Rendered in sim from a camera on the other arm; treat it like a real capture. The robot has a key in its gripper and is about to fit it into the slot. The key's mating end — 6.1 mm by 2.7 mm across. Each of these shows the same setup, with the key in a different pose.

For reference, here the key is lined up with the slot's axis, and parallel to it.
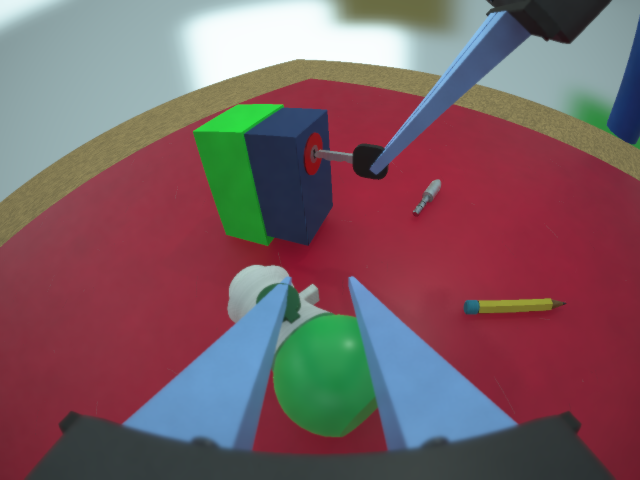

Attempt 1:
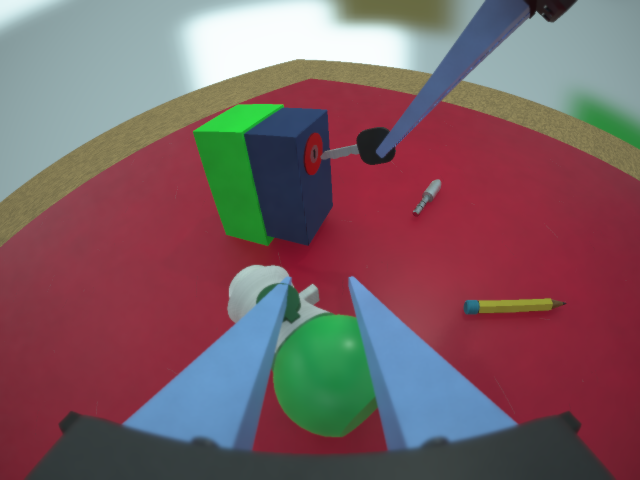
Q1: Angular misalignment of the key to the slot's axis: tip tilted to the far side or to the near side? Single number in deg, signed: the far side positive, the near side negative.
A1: 3.3
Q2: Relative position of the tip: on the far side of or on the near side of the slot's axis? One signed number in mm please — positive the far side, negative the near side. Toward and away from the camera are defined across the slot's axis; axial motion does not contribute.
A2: 0.6

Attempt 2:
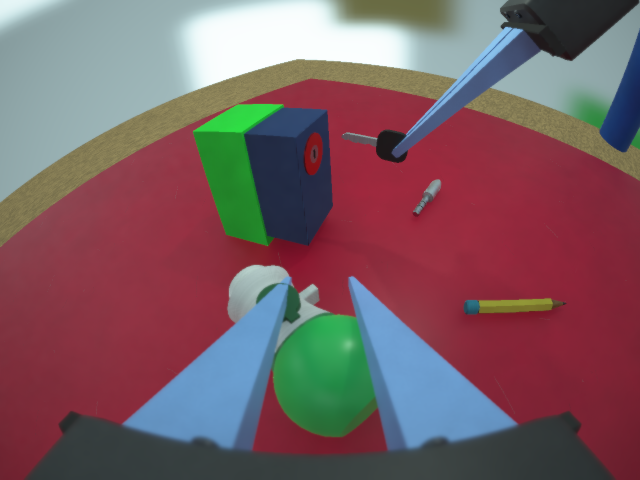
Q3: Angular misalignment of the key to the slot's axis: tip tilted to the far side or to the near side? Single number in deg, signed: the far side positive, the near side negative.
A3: -2.0
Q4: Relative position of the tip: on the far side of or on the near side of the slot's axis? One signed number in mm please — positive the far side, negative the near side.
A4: 25.8

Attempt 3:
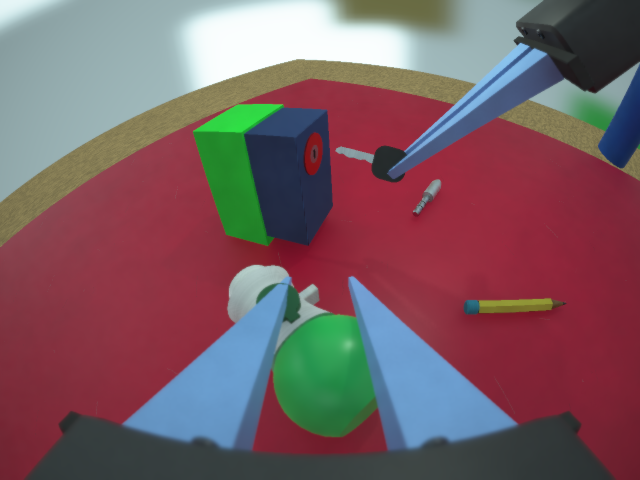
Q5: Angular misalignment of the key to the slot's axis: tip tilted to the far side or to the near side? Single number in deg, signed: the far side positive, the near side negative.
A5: -3.5
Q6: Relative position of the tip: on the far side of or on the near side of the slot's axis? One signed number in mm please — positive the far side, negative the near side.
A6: 9.7

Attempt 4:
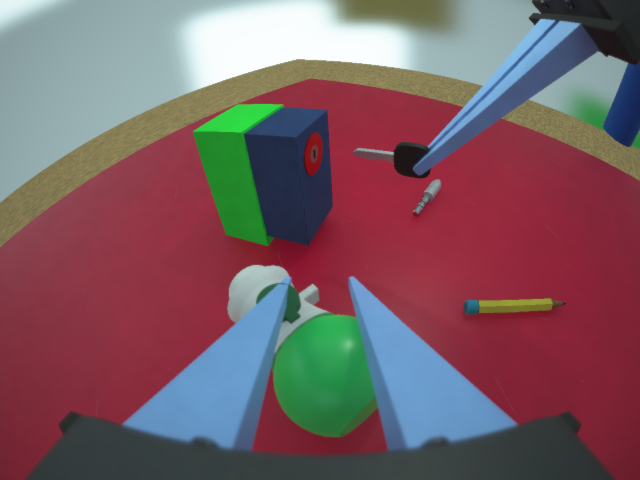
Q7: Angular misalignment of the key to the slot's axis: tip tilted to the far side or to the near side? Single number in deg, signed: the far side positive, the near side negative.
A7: 5.1
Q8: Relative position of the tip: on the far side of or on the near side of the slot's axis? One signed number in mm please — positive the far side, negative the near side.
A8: -2.1

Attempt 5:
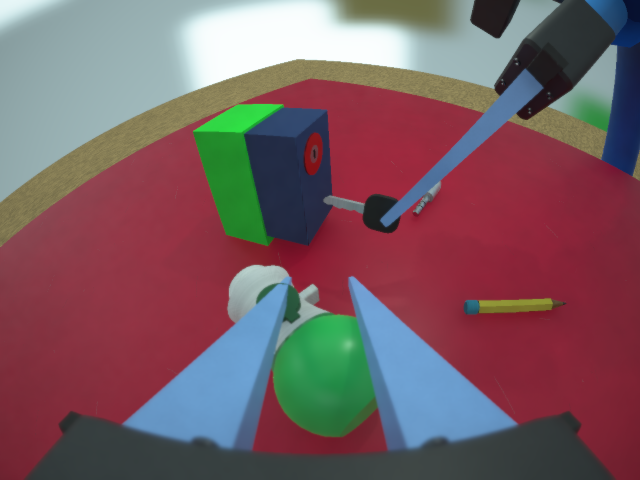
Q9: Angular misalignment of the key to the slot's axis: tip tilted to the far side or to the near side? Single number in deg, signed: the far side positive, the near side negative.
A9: -2.1
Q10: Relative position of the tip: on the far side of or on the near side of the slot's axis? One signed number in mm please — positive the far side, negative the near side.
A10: -7.2
